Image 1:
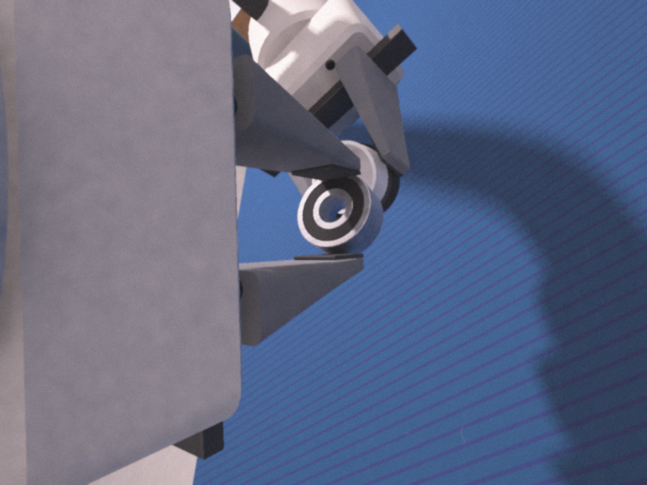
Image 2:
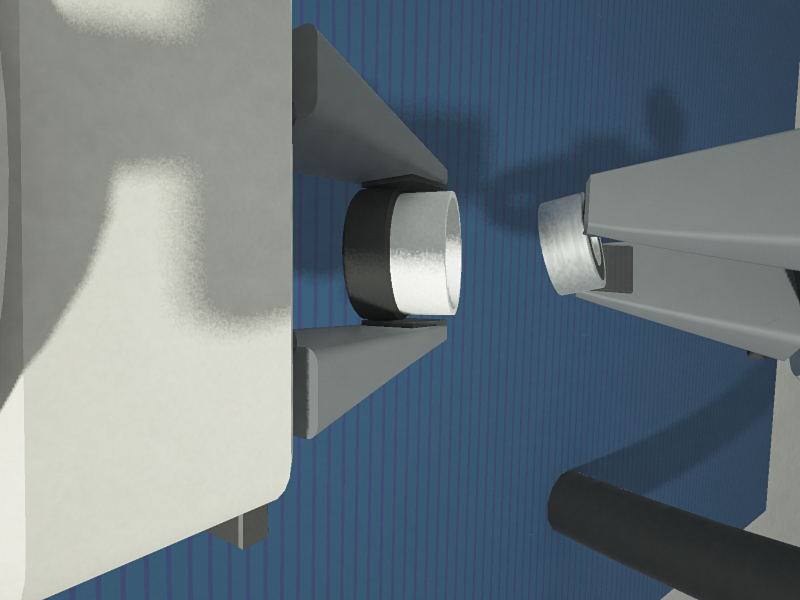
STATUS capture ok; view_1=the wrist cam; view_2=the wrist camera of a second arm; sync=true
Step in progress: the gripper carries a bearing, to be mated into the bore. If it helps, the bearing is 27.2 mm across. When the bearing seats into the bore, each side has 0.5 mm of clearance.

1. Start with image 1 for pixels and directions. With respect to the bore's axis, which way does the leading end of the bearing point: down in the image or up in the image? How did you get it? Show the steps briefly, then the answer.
Leading end at (347, 220)
10 mm back along its center line: (334, 210)
If it were straight, that would be at (332, 219)
The difference has a component of 9.7 px up in the image
At about 2.99 px/mm, that's 9.7 / 2.99 = 3.2 mm
Its rear end leans asin(3.2 / 10) = 19° that way, so its leading end points down in the image
=> Down
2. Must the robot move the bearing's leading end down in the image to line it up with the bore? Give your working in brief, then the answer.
Leading end at (347, 220), bore at (342, 177)
Gap along the axis ≈ 25.2 mm
Pushed straight in, it lands at (376, 222)
Its miss has a component of 39.2 px down in the image
Scale that way ≈ 2.41 px/mm
Offset = 39.2 / 2.41 = 16.3 mm
=> No
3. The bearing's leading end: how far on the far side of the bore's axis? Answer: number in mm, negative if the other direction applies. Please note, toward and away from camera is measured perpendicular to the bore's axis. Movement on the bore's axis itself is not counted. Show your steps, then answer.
Image 1: leading end at (347, 220), bore at (342, 177)
Image 2: leading end at (552, 249), bore at (454, 253)
Let g be the gap along the axis, d the offset away from image 1's camera, and s the offset downward in image 1
s ≈ 16.3 mm
In image 1 it looks -5.3 mm out along the axis: 0.5 g + 0.87 d - 0.08 s = -5.3
In image 2 it looks 28.4 mm out along the axis: 0.99 g - 0.1 d + 0.09 s = 28.4
Solving: g = 25.3 mm, d = -19.1 mm
=> -19.1
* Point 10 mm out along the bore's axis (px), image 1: (330, 174)
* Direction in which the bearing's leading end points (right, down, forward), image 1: [0.47, 0.31, 0.82]
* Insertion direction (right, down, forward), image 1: [0.52, -0.01, 0.85]
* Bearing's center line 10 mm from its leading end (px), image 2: (588, 241)
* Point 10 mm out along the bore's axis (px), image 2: (494, 253)
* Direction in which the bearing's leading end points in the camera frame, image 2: [-0.85, 0.18, 0.49]
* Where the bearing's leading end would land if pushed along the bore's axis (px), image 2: (465, 250)
